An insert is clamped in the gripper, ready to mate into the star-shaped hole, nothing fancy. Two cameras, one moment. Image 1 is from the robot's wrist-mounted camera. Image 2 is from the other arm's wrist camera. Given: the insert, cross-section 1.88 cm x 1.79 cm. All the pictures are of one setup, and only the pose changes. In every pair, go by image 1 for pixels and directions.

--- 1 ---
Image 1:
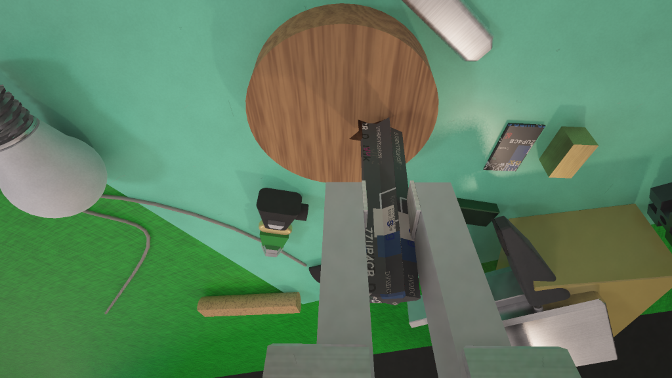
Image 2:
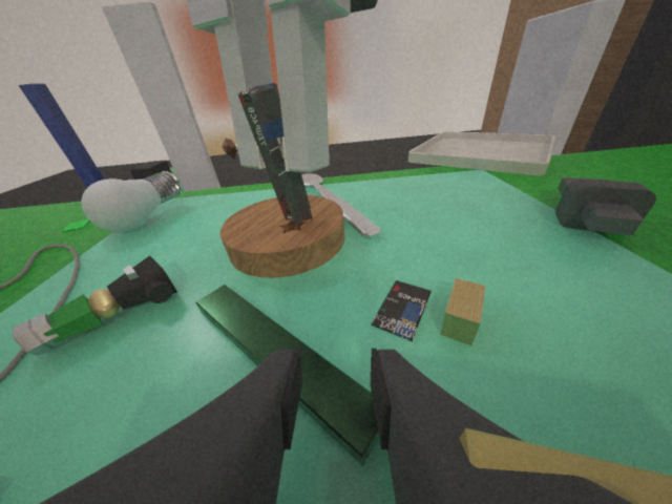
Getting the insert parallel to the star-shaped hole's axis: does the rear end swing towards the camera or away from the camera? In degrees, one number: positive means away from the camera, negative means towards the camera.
-10

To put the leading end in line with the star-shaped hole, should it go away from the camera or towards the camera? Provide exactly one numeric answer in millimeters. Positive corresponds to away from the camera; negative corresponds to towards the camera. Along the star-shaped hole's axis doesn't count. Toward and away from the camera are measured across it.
5

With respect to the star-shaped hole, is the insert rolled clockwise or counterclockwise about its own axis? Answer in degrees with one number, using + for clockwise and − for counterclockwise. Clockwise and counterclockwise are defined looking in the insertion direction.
-18

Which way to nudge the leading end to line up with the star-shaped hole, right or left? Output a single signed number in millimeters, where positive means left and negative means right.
4

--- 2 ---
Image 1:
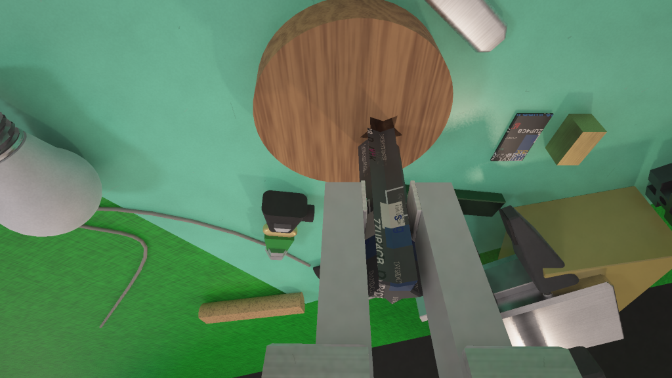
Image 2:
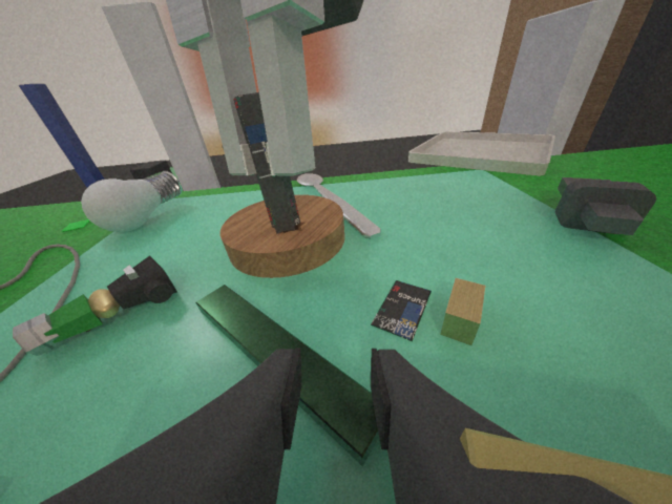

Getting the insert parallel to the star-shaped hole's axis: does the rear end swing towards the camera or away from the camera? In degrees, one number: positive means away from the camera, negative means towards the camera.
2

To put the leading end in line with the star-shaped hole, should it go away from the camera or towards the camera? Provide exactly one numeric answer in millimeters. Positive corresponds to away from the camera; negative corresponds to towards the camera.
-4

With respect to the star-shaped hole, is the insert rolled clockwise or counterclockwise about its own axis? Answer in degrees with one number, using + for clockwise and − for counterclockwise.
0

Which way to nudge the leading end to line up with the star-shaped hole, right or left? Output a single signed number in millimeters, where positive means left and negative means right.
-2

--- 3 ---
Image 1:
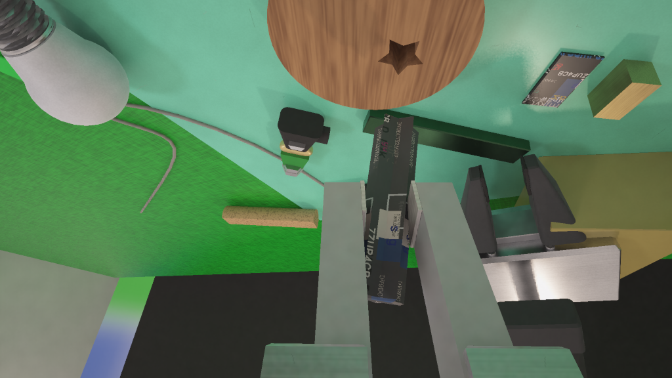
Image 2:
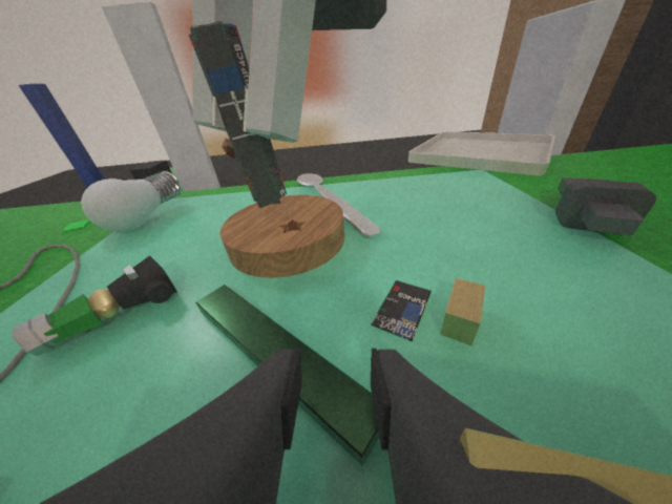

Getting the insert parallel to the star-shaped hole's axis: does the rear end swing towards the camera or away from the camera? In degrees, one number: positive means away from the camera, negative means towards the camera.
-4

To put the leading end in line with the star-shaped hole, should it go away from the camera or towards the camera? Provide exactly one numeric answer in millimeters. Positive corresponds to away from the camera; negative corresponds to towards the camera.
-15

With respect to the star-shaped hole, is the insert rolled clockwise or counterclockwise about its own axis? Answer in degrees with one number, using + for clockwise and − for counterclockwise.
-2

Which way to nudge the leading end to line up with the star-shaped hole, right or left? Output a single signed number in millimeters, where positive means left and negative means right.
-1

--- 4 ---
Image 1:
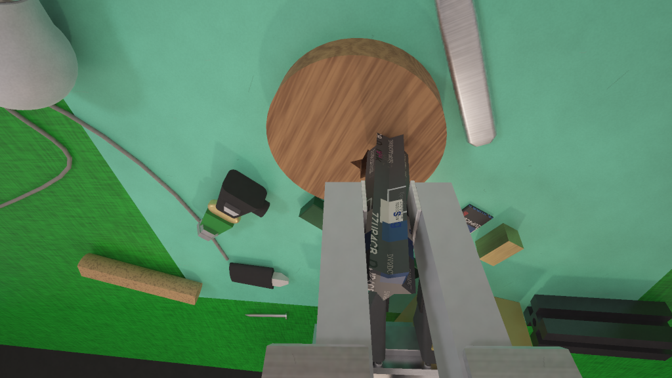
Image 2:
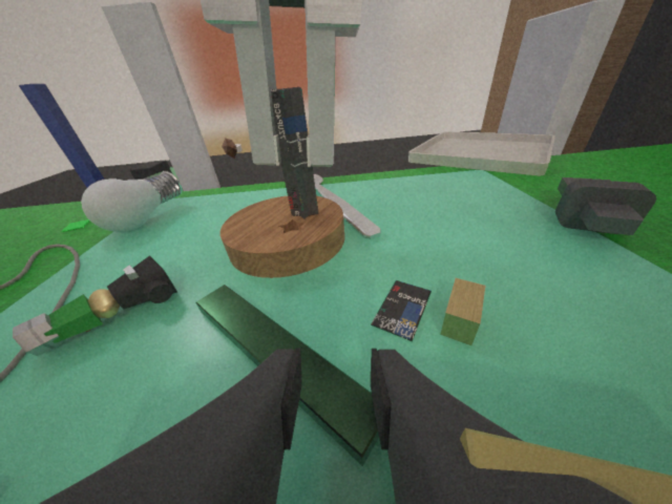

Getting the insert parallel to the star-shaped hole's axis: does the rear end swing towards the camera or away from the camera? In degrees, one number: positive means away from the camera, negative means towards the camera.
0

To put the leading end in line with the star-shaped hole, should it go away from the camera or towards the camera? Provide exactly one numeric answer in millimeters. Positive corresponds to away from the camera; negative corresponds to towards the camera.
13

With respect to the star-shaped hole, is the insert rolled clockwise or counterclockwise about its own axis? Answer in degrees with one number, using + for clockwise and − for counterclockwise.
-26

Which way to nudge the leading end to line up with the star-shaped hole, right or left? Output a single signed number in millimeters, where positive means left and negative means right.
8
